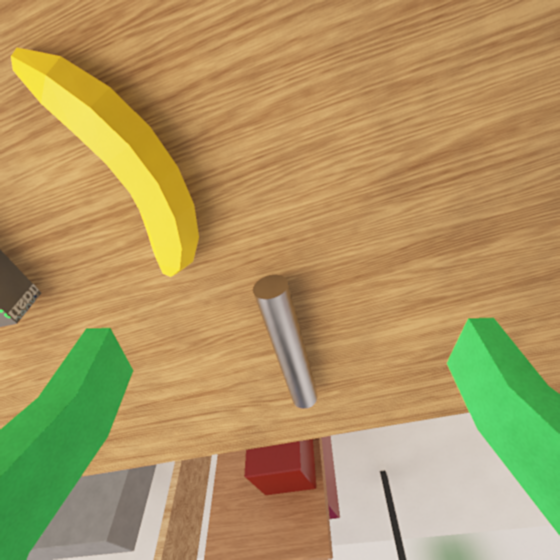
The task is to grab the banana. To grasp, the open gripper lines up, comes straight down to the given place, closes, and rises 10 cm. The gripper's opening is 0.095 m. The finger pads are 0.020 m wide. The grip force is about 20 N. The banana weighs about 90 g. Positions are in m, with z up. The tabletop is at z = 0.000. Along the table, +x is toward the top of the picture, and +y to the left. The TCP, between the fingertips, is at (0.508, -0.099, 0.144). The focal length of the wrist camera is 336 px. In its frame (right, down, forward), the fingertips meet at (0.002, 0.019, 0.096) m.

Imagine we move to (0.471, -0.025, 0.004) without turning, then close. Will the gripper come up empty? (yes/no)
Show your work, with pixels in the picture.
Open fingertips: (103, 217) and (243, 213)
Their height above the table: 0.004 m
Way in: clear.
The fingers overlap it by 0.026 m from their tips.
Width at the pads: 0.034 m
Once gripped, the pads press on it head-on.
Weight: about 90 g
Center of mass: (140, 180), 0.035 m horizontally from the middle of where it's gripped
The pads can hold that.
Answer: no
